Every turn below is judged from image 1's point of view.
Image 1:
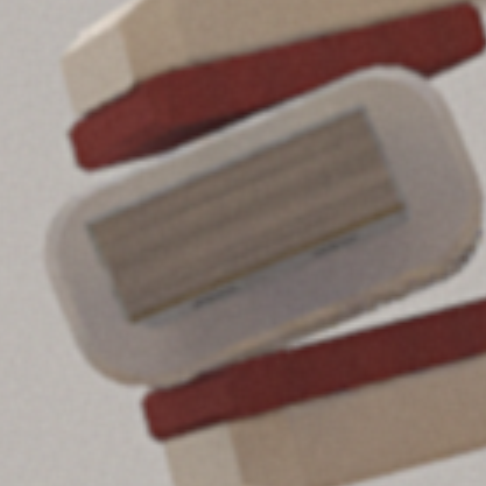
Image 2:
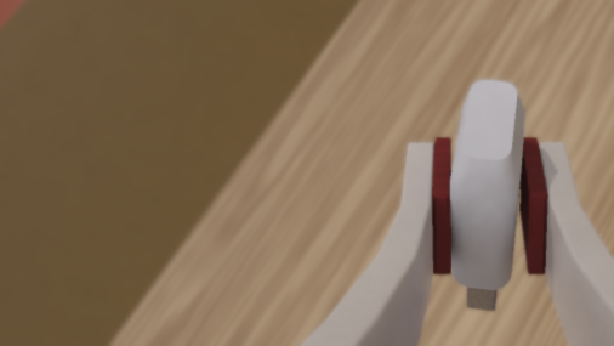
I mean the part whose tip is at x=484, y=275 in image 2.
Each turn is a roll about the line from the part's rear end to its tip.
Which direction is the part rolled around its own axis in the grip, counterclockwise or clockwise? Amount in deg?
counterclockwise, 8 deg
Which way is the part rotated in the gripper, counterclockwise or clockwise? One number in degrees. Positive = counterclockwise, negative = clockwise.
8
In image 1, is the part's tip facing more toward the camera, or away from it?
toward
